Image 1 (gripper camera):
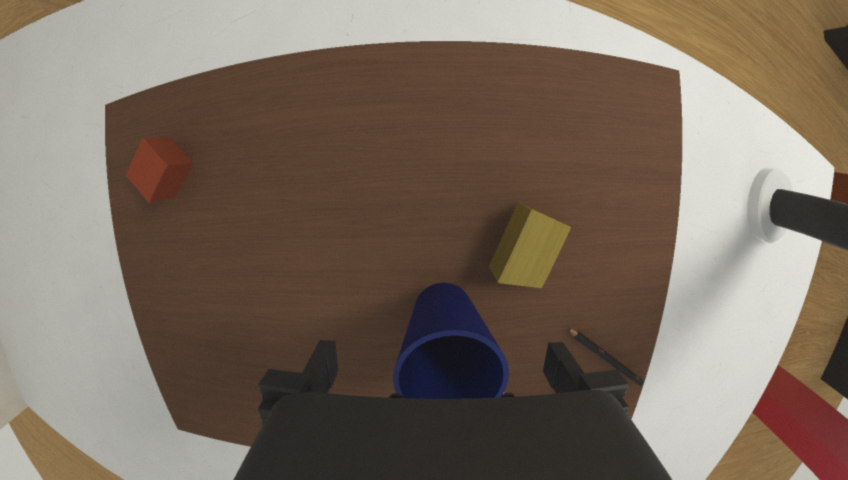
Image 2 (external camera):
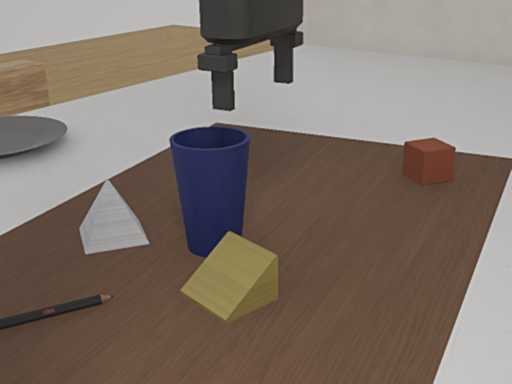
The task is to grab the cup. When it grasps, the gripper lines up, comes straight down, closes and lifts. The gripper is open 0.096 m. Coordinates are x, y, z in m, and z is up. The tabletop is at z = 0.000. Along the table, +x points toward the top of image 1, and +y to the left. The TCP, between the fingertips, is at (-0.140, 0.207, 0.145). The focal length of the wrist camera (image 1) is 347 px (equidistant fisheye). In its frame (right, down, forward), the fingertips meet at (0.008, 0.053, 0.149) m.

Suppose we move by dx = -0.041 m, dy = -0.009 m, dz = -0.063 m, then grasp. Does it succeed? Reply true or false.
true

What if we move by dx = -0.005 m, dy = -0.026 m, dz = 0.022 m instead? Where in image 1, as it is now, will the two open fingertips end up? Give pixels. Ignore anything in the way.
(388, 397) and (610, 386)

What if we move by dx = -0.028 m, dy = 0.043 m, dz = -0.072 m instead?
(304, 331) and (443, 337)

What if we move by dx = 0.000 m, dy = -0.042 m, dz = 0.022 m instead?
(429, 388) and (641, 372)

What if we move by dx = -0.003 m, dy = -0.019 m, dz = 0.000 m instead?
(379, 363) and (581, 358)

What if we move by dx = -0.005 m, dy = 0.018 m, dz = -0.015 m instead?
(311, 346) and (501, 351)

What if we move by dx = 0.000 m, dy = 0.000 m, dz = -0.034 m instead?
(350, 322) and (526, 324)

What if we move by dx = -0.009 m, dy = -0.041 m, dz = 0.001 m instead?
(427, 375) and (616, 365)

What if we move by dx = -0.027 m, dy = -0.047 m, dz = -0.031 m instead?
(436, 368) and (594, 361)
